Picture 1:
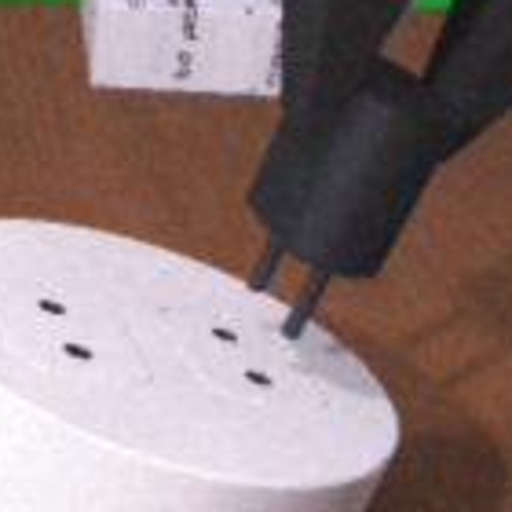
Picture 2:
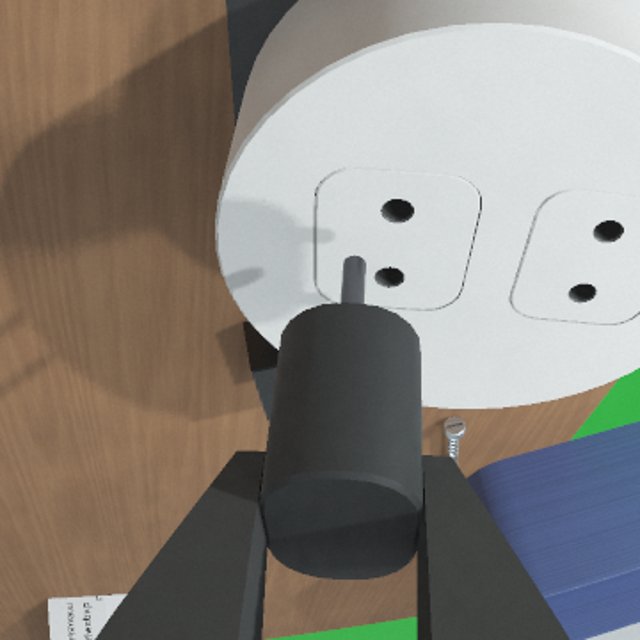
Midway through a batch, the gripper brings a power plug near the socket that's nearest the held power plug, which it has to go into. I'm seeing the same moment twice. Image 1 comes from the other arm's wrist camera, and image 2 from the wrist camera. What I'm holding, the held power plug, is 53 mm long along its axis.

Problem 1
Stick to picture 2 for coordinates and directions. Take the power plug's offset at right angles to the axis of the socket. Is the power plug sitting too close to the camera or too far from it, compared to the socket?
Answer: Too far
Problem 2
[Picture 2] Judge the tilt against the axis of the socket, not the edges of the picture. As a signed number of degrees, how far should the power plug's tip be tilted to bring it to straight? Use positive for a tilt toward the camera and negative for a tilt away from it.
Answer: +4°
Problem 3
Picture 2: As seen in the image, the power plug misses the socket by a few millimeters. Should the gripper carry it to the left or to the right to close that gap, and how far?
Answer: To the right, 7.6 mm
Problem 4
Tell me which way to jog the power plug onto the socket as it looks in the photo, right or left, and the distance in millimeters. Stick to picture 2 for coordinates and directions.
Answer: Right, 7.6 millimeters
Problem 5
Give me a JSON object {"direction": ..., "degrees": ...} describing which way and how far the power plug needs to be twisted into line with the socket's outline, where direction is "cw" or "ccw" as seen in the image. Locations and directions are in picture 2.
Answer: {"direction": "cw", "degrees": 2}
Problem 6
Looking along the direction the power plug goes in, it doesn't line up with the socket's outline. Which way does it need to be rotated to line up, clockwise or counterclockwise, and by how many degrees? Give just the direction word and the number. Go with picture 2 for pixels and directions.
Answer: clockwise 2
